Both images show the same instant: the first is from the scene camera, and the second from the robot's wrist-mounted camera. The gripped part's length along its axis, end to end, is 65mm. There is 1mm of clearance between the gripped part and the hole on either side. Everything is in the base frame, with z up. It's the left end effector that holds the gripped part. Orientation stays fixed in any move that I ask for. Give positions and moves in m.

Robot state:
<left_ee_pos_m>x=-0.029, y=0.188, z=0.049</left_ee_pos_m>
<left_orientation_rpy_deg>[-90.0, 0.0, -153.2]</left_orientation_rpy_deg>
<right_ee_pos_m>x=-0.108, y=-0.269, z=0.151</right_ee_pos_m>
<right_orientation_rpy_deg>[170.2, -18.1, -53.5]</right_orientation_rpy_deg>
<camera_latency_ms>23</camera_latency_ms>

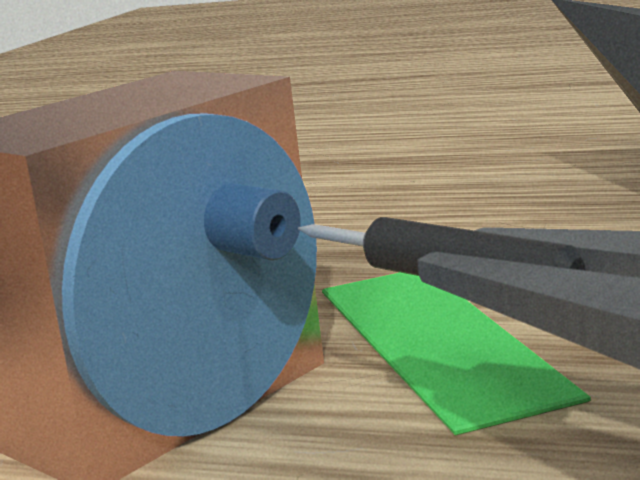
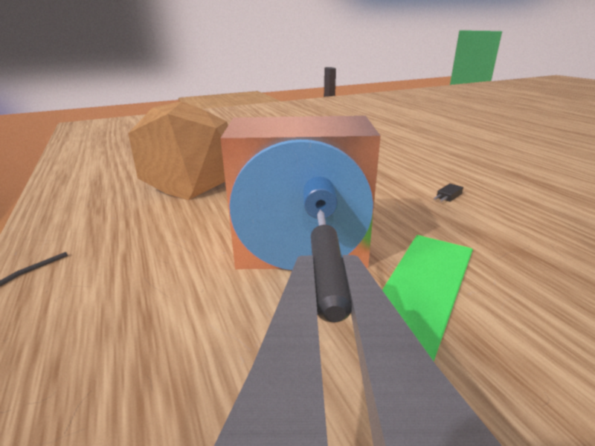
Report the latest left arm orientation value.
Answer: [-90.0, 0.0, -153.2]
